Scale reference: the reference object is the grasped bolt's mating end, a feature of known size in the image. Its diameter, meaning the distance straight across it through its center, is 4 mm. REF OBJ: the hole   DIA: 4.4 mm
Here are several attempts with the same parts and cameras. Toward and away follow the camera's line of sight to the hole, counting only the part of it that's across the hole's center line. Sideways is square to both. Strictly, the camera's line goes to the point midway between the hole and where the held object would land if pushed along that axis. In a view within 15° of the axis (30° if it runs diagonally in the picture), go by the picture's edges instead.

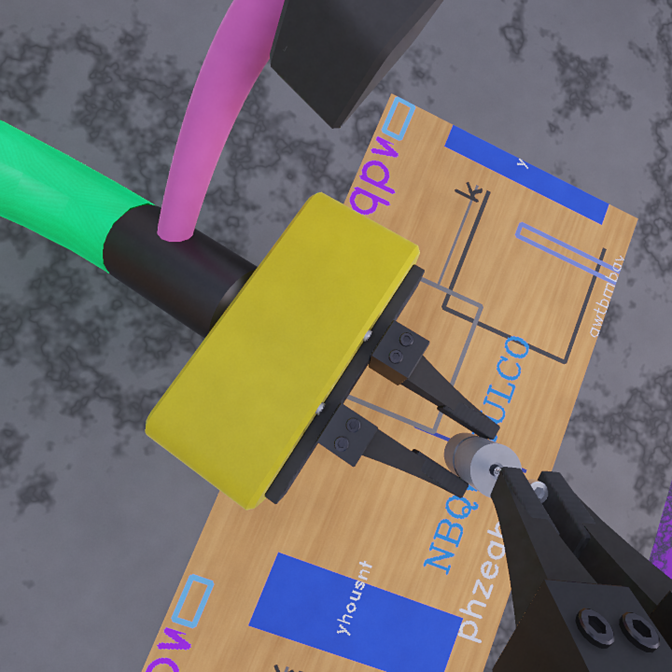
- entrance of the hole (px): (496, 470)

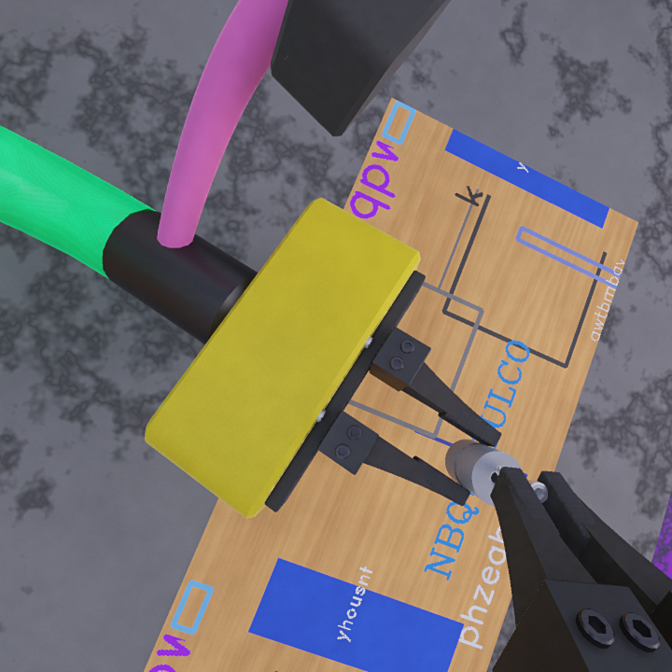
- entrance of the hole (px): (498, 478)

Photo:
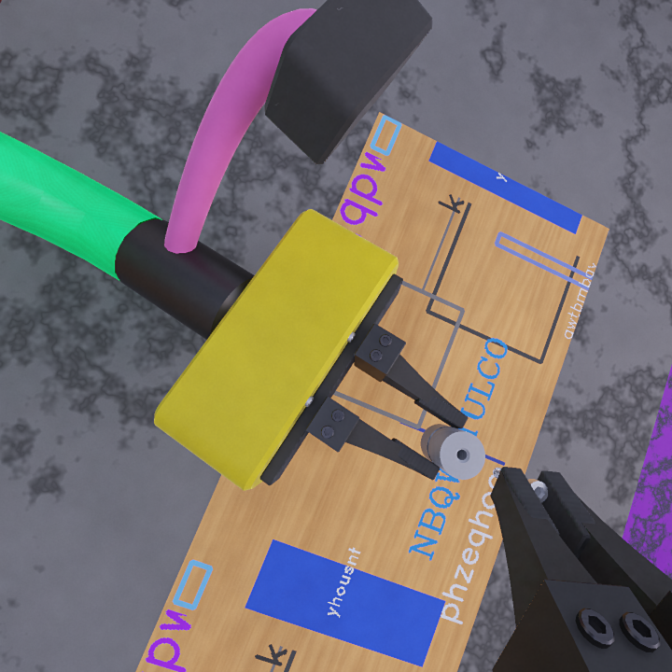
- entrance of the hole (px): (462, 455)

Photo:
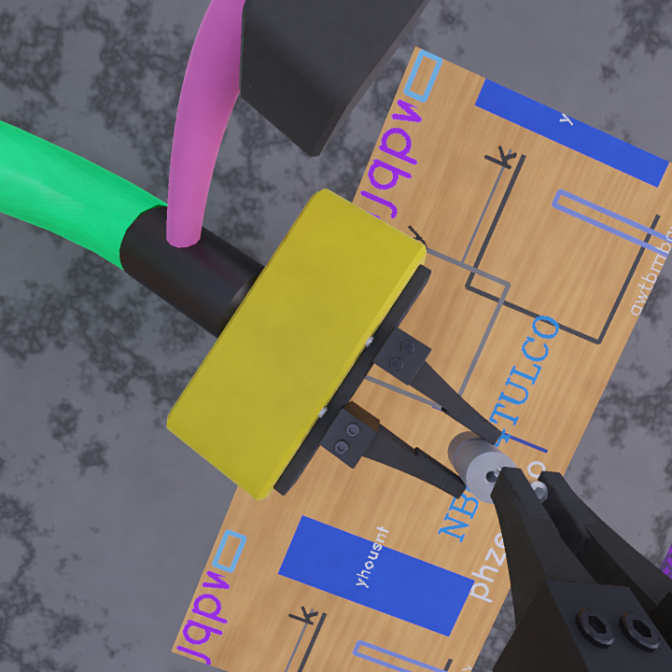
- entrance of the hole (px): (492, 477)

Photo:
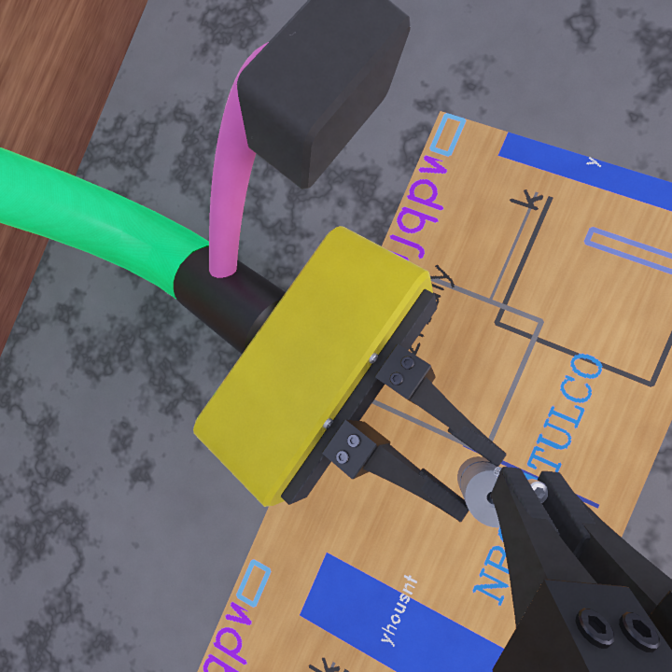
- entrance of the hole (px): (493, 498)

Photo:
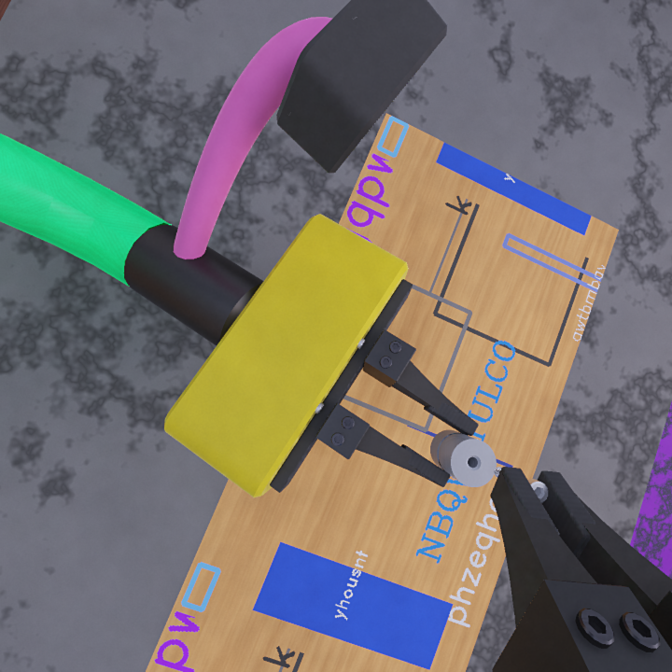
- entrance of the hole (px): (473, 462)

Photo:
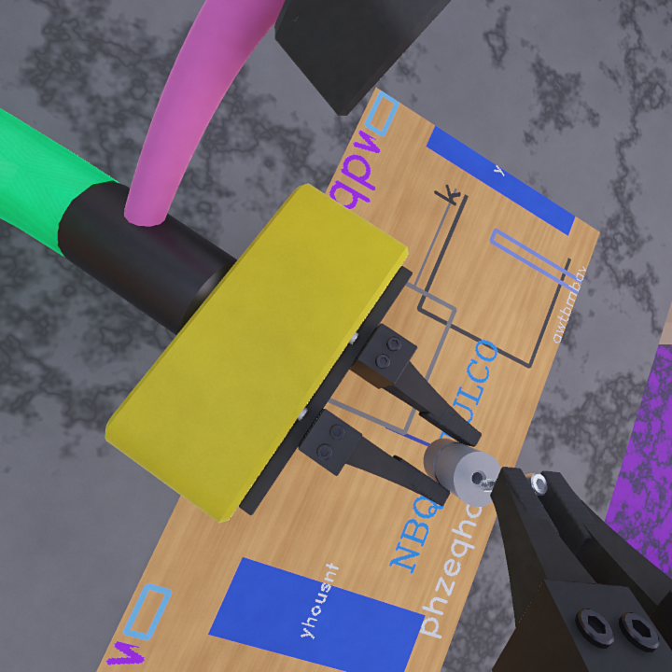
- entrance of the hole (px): (478, 479)

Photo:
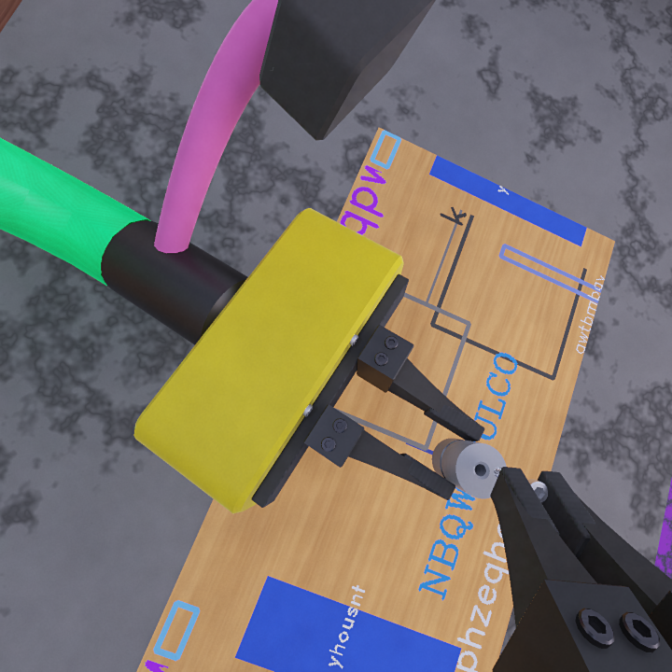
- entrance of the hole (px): (481, 470)
